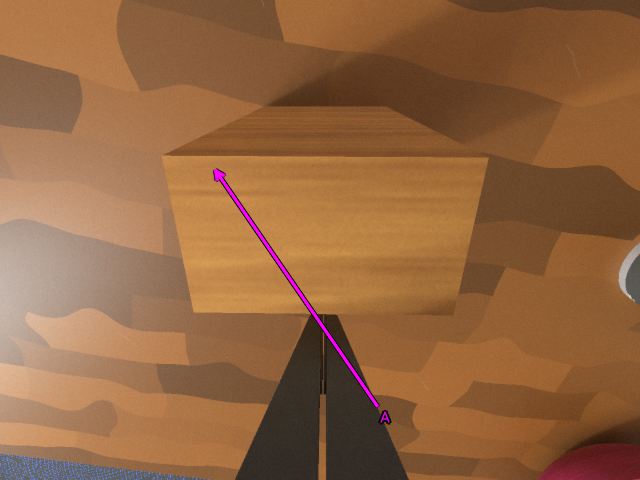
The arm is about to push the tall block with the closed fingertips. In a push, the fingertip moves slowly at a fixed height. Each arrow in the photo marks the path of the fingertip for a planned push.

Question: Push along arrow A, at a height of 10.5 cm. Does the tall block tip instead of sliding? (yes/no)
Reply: yes
